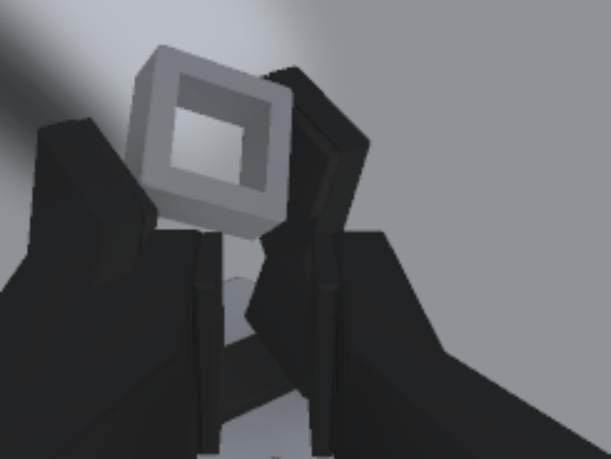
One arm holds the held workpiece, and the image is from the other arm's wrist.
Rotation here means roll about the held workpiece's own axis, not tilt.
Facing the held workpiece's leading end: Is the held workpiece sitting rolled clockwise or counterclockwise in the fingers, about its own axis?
Clockwise
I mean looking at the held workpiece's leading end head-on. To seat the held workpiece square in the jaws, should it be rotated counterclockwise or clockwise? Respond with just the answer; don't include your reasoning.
Counterclockwise
